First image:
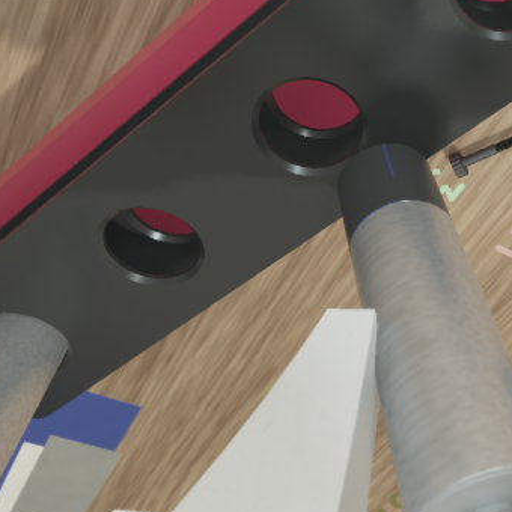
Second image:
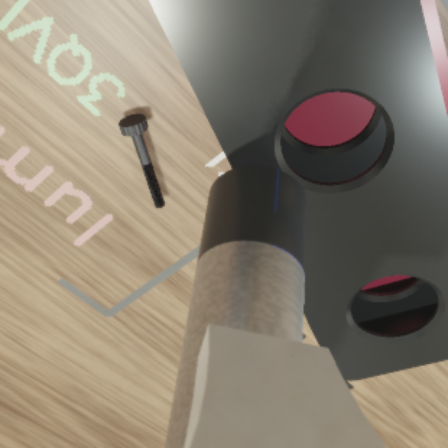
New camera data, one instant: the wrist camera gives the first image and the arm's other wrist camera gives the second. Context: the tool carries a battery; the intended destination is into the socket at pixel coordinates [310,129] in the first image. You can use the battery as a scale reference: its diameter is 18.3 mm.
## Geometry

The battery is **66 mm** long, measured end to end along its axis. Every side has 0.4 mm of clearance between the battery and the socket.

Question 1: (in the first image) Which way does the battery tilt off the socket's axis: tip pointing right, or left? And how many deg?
11° left
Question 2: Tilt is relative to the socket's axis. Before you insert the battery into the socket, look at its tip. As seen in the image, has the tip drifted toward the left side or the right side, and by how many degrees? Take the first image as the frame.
The left side, 11 degrees
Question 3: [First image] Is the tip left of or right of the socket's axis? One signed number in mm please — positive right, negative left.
+14.9
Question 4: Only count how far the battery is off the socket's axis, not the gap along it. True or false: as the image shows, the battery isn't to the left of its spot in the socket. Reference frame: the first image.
True
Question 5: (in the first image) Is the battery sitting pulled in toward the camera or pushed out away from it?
Pushed out away from the camera, 7.8 mm.
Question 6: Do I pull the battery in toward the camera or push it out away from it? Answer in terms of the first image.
Pull it in toward the camera, 7.8 mm.
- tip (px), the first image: [385, 183]
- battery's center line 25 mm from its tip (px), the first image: [412, 272]
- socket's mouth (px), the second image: [333, 144]
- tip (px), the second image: [257, 200]
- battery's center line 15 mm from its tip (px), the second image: [251, 263]
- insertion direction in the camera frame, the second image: [0.04, -0.63, 0.78]
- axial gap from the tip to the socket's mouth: 3.5 mm
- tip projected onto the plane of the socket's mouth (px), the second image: [257, 189]
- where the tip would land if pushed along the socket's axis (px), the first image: [385, 172]
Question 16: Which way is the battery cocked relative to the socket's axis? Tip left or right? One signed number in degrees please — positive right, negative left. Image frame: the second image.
+5
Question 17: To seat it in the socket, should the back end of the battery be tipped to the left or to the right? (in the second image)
right
